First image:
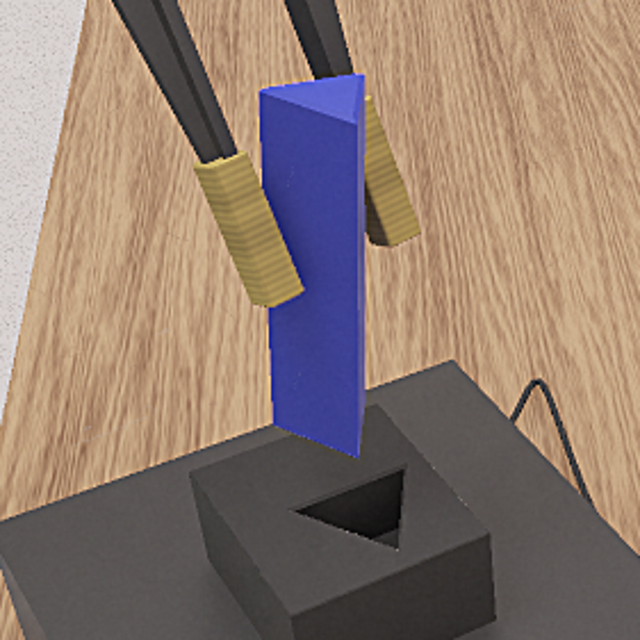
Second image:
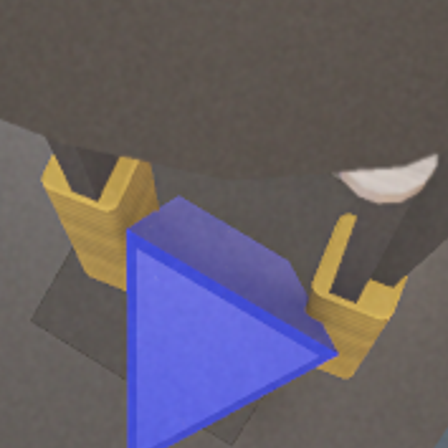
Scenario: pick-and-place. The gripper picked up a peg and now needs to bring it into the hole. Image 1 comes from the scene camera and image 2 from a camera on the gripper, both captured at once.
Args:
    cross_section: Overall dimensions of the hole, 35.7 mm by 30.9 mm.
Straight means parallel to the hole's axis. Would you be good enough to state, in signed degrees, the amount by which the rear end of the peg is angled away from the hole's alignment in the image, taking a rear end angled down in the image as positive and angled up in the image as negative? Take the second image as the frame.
+3°
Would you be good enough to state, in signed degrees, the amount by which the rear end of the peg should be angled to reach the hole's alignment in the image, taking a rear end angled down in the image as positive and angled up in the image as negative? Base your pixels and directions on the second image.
-3°
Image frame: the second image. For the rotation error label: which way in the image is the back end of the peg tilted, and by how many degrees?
Right, 5°
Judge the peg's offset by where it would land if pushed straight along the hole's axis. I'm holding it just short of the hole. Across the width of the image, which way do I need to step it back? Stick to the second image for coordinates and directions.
To the left.
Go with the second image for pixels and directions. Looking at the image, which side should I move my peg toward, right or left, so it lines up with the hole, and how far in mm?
Left, 4.3 mm
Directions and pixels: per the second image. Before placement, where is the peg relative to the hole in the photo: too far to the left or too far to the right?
It's too far to the right.
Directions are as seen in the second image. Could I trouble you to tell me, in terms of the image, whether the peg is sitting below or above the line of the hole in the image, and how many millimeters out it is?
Above, 11.1 mm
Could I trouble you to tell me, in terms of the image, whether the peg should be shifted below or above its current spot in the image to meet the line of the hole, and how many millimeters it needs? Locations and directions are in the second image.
Below, 11.1 mm
